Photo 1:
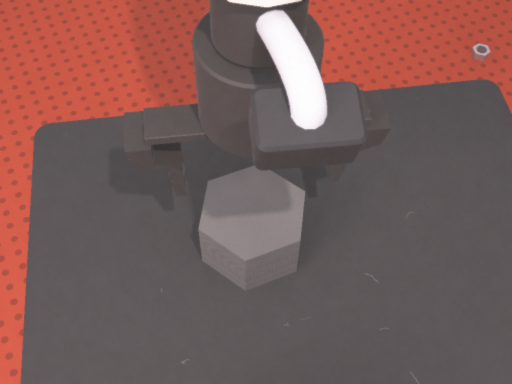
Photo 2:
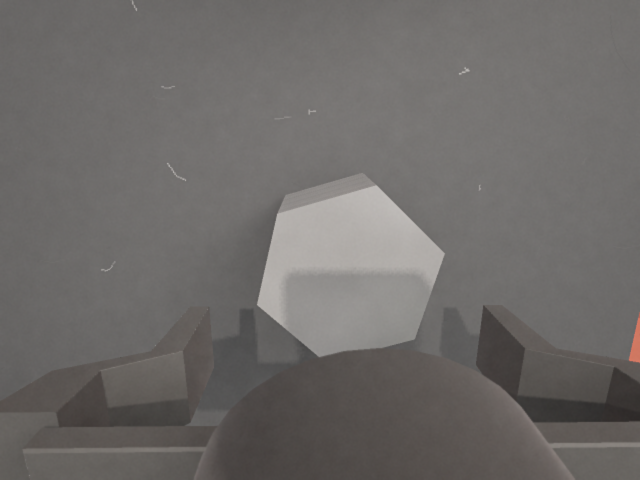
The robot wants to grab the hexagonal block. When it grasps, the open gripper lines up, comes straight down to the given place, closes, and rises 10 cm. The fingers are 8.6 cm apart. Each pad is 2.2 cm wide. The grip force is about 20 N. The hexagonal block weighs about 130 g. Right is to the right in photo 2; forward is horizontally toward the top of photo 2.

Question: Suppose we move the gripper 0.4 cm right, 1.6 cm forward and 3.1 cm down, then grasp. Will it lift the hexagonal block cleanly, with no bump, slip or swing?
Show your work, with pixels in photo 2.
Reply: Open fingertips: [239, 257] and [461, 257]
Their height above the table: 3.5 cm
Way in: clear.
The fingers overlap it by 0.6 cm from their tips.
Width at the pads: 6.8 cm
Once gripped, the pads press on it about 5° from head-on.
Weight: about 130 g
Center of mass: [345, 261], 0.7 cm horizontally from the middle of where it's gripped
The pads can hold that.
Answer: Yes.

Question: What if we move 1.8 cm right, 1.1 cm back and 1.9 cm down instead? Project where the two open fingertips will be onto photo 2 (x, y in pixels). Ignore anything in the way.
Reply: [273, 337] and [502, 335]

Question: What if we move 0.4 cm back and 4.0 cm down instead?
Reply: [236, 298] and [439, 297]

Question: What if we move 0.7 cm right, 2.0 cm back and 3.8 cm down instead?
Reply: [253, 333] and [453, 331]

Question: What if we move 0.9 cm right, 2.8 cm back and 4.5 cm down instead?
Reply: [260, 341] and [450, 340]
